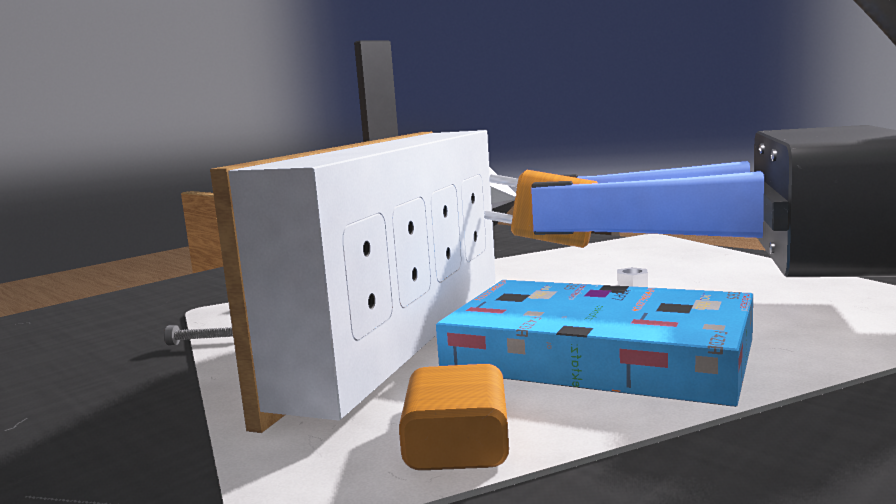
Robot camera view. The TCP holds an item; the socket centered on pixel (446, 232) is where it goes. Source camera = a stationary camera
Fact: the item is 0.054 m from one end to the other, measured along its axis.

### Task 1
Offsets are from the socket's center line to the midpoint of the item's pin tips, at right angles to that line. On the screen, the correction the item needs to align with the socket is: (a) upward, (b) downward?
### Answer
(b) downward
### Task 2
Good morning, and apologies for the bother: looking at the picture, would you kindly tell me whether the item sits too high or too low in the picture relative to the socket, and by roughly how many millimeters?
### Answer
Too high, by 16.9 mm
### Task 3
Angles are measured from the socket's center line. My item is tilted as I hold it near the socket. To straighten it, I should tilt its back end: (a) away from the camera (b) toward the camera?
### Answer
b
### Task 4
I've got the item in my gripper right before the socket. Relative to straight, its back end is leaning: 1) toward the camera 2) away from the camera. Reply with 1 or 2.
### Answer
2
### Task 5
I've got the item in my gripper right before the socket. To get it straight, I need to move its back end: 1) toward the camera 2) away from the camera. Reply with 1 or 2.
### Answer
1
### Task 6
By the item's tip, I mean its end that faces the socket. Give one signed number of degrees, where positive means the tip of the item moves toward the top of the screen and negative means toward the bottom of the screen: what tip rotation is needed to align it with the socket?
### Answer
-11
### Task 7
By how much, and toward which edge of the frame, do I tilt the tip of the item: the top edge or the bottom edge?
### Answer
11° toward the bottom edge
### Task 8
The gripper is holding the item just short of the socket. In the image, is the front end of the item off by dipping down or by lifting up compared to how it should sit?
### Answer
up
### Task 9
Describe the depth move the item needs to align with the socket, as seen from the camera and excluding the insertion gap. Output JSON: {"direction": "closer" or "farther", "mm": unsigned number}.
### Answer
{"direction": "closer", "mm": 47.5}
